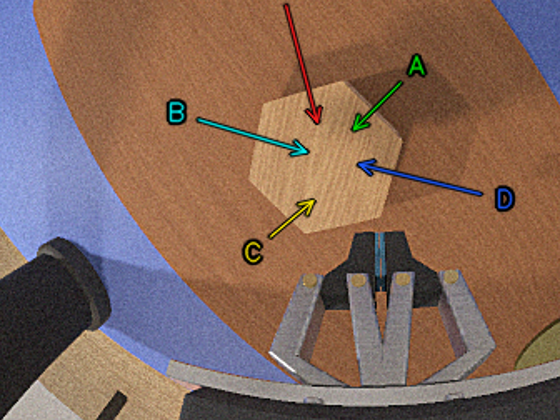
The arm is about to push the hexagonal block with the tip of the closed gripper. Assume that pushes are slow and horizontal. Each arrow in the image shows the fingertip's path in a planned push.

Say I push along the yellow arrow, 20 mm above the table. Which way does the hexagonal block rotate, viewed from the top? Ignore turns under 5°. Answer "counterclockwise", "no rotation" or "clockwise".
counterclockwise
